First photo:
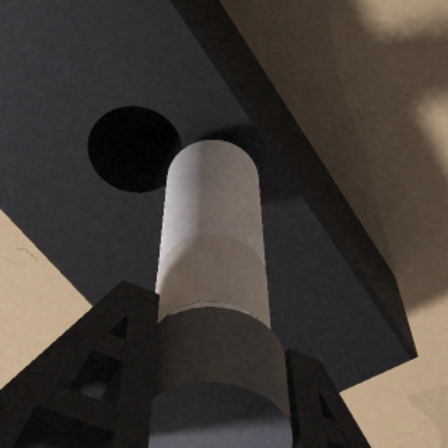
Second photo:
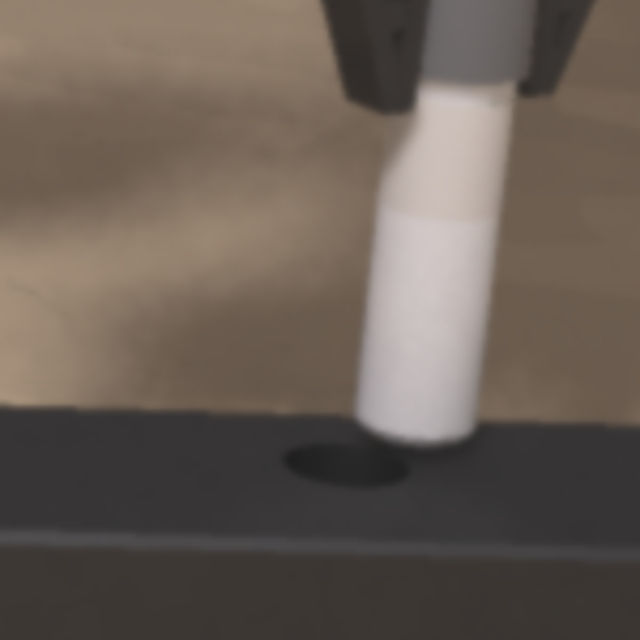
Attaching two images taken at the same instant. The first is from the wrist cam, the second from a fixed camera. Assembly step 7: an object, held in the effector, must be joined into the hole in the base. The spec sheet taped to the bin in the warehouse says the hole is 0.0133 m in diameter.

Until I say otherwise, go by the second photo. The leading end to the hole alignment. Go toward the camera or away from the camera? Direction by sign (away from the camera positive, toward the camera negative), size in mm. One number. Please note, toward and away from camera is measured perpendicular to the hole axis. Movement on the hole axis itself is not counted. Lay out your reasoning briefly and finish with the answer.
The second photo: leading end at (414, 426), hole at (346, 465)
The first photo: leading end at (212, 178), hole at (135, 150)
Let g be the gap along the axis, d the offset away from the second photo's camera, and s the offset to the right in the second photo
s ≈ 6.6 mm
In the second photo it looks 4.9 mm out along the axis: 0.94 g + 0.33 d = 4.9
In the first photo it looks 11.3 mm across the axis (right is positive): 0.85 d + 0.53 s = 11.3
Solving: g = 2.0 mm, d = 9.2 mm
Answer: -9.2
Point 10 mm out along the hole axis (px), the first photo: (129, 186)
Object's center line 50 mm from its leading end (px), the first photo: (210, 438)
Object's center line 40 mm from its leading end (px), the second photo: (455, 62)
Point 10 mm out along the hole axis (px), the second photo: (356, 375)
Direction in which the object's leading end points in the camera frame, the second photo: [-0.07, 0.95, 0.31]
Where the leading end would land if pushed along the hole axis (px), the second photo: (412, 444)
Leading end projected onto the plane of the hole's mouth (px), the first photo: (213, 171)
